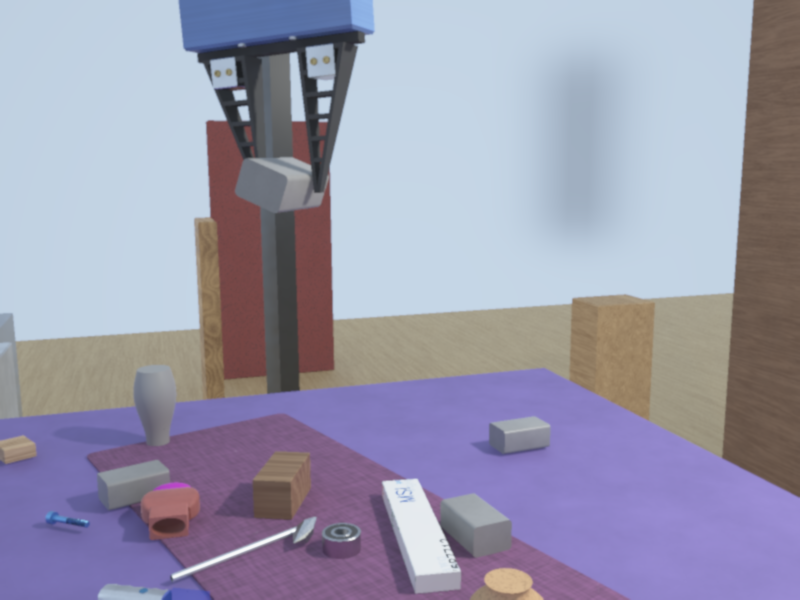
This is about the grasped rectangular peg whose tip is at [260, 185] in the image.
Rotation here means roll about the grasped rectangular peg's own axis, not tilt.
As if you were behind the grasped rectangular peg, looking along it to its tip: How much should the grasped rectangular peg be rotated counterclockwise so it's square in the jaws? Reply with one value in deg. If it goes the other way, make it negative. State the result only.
-24
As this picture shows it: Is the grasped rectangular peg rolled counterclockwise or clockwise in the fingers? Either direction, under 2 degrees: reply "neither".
clockwise
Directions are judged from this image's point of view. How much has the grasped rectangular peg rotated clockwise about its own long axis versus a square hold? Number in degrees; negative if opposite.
24
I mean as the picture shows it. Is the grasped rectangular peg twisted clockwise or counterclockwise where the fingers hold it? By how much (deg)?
clockwise, 24 degrees
